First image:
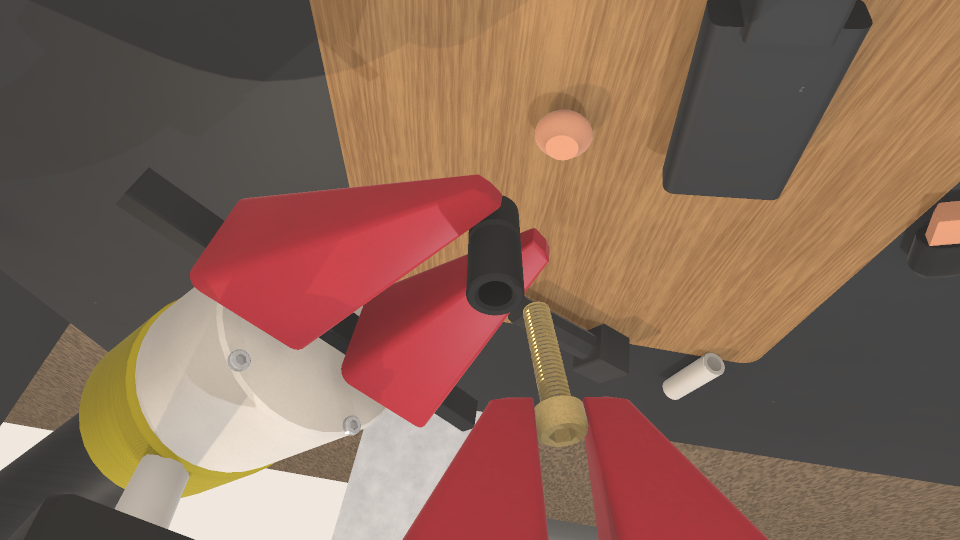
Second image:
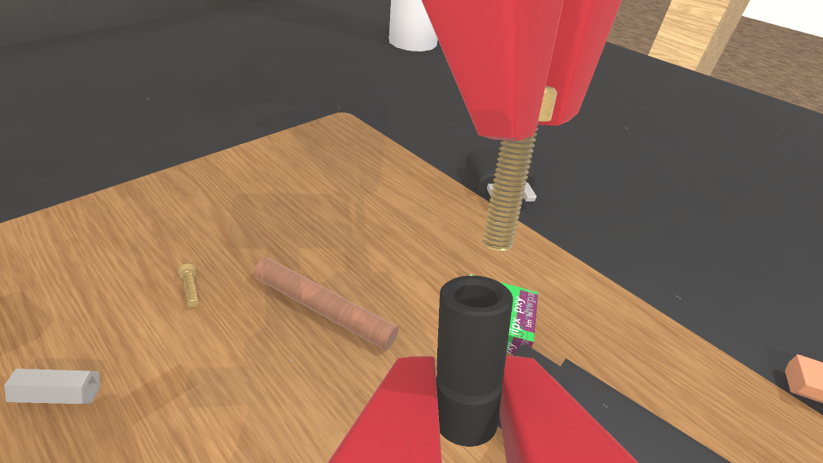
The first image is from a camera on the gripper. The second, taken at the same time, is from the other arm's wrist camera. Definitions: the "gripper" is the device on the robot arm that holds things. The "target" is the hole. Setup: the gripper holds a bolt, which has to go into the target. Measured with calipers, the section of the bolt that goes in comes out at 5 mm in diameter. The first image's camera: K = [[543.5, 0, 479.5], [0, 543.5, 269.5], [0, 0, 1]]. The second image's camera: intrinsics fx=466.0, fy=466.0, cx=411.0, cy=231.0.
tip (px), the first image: (535, 310)
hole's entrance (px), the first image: (495, 296)
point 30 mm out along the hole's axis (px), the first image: (497, 439)
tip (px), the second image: (496, 245)
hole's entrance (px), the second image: (476, 292)
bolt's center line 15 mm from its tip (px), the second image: (515, 152)
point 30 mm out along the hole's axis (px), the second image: (493, 86)
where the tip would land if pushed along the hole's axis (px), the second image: (494, 271)
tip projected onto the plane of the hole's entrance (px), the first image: (534, 291)

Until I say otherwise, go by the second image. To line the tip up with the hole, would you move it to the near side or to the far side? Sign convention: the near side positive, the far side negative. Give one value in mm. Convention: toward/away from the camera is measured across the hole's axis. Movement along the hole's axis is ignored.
+6.9

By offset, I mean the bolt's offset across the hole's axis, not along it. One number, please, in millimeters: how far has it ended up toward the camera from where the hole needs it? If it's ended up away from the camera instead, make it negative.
-6.9 mm

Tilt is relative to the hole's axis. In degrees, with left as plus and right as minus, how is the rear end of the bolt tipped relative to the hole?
-5°

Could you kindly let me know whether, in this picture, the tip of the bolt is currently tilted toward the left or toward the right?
The tip is tilted toward the left.

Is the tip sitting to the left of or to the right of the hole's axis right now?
right

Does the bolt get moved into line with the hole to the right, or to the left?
left

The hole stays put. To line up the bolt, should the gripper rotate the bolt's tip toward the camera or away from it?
Rotate the tip 4° away from the camera.

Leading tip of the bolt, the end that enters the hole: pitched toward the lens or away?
Toward the lens

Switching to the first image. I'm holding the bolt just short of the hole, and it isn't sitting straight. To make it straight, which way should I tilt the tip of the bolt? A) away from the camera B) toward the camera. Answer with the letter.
A

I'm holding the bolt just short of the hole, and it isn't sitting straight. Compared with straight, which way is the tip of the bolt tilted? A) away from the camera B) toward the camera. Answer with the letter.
B

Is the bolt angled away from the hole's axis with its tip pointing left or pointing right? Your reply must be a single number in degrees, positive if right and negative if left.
-6

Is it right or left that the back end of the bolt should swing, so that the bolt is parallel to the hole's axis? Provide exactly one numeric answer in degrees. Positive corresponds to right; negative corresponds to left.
-6

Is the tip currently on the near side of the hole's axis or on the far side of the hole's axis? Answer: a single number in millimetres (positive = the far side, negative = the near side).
-0.7
